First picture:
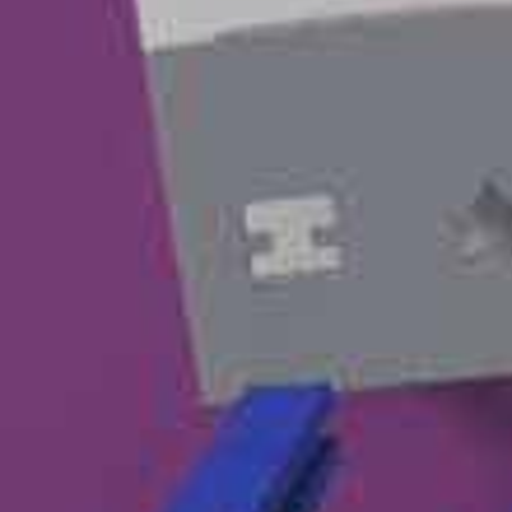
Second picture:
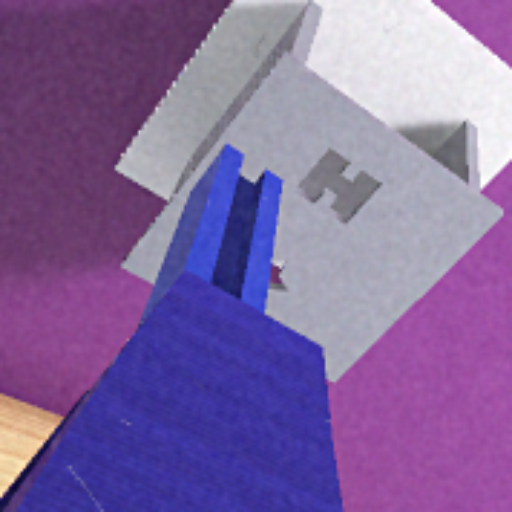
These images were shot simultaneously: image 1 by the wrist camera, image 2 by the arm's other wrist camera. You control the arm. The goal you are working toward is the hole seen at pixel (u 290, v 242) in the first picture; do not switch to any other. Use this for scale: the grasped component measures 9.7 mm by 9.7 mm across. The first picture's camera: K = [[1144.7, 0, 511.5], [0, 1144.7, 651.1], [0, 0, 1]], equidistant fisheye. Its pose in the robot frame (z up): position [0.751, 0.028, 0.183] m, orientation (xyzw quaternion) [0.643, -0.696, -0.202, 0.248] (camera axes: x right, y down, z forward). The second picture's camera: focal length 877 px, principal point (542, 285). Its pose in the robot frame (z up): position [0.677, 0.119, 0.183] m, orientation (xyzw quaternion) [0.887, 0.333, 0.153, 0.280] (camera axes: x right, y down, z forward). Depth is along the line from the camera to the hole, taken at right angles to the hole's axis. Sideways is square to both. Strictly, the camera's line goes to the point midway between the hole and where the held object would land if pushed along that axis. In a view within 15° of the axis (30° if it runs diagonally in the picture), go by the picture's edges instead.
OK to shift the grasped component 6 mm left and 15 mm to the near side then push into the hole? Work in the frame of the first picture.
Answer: No. Swing the grasped component's back end 11° right and 5° to the near side, pivoting on its tip. Then make that move, and slide it straight in.
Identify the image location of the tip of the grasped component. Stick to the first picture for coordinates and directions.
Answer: (296, 421)
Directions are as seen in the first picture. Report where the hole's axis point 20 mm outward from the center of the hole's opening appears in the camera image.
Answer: (274, 295)
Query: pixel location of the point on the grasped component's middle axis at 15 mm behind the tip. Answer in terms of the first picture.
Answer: (256, 488)
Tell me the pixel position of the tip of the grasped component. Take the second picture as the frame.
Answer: (236, 186)
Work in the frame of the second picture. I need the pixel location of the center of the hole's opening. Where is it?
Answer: (337, 187)
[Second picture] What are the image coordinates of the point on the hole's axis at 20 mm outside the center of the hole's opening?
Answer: (325, 252)
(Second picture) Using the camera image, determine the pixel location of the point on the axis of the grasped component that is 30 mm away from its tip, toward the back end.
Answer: (214, 272)
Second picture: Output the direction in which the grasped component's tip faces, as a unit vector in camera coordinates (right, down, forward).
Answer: [-0.21, -0.45, 0.87]
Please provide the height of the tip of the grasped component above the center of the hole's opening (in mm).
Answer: 17 mm
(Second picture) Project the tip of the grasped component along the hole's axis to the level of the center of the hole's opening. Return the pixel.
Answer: (256, 132)
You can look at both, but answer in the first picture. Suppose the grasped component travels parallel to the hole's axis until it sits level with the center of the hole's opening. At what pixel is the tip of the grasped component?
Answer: (307, 363)
